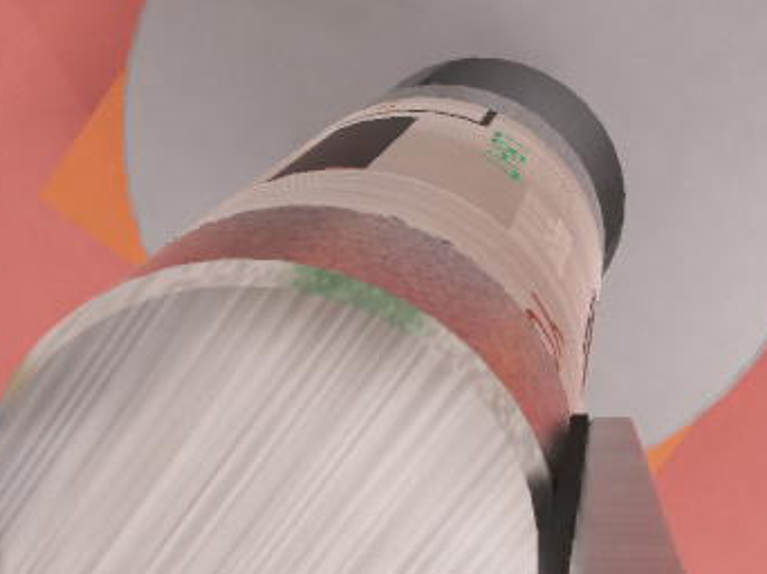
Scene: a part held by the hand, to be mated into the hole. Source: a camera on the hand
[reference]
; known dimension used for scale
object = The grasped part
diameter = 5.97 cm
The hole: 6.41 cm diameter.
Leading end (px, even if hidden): (449, 236)
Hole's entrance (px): (482, 200)
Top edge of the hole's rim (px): (479, 57)
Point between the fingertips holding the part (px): (317, 463)
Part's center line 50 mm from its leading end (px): (392, 331)
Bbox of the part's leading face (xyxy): [305, 93, 594, 371]
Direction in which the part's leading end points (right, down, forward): [0.00, -0.24, 0.97]
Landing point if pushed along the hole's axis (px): (482, 202)
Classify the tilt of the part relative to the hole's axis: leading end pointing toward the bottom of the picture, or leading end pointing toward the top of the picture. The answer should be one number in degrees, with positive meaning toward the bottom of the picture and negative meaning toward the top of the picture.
-5
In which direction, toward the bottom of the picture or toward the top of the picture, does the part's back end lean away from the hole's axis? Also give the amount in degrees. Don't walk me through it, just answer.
Down, 5°
